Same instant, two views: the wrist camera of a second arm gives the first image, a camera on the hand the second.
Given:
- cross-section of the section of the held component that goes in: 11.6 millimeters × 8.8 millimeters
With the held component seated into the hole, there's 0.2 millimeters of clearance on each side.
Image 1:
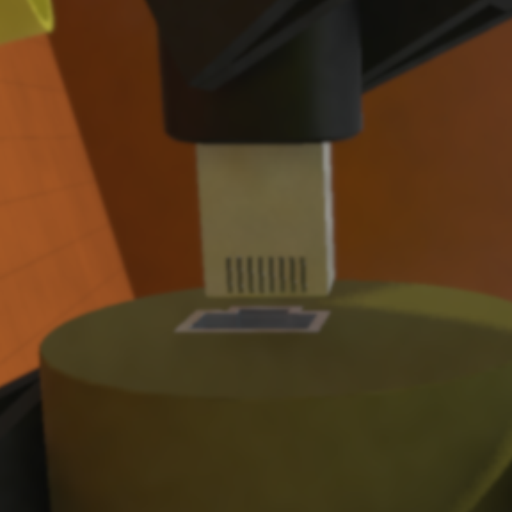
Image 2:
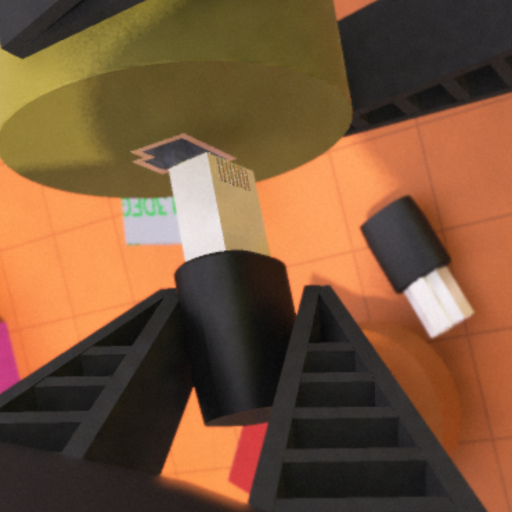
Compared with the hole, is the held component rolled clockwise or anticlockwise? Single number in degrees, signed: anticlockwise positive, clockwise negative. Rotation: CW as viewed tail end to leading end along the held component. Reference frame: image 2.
3
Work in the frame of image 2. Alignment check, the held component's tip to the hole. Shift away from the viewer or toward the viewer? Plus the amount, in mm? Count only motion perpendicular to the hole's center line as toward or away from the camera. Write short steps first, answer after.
Image 2: leading end at (211, 168), hole at (185, 155)
Image 1: leading end at (271, 288), hole at (255, 321)
Let g be the gap along the axis, d the offset away from image 2's camera, and s the offset to the right in image 2
s ≈ 3.6 mm
In image 2 it looks 2.3 mm out along the axis: 0.93 g + 0.36 d = 2.3
In image 1 it looks 1.7 mm across the axis (right is positive): -0.74 d - 0.68 s = 1.7
Solving: g = 4.6 mm, d = -5.6 mm
Answer: 5.6 mm away
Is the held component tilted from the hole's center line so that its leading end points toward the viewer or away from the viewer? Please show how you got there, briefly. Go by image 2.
If it were straight, the held component would be seen about 70° from end-on
It's seen about 68° from end-on
Its tail end leans 70 - 68 = 2° toward the viewer, so its leading end points away from the viewer
Answer: away
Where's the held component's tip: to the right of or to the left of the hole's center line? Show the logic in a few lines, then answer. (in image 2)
Leading end at (211, 168), hole at (185, 155)
Gap along the axis ≈ 4.7 mm
Pushed straight in, it lands at (207, 138)
Its miss has a component of 24.6 px to the right
Scale that way ≈ 6.89 px/mm
Offset = 24.6 / 6.89 = 3.6 mm
Answer: right
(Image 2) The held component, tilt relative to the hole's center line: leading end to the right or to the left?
left
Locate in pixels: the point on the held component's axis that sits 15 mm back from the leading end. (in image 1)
(264, 135)
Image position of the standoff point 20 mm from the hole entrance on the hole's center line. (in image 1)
(246, 126)
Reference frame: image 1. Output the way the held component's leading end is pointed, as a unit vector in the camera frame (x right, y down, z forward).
[-0.01, 0.96, 0.28]
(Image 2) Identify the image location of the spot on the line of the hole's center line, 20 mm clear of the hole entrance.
(201, 283)
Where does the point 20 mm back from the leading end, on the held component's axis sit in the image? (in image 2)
(237, 301)
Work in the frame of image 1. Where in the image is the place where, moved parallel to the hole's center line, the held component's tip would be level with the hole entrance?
(273, 334)
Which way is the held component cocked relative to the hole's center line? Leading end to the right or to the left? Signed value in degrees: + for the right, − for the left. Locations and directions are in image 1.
1
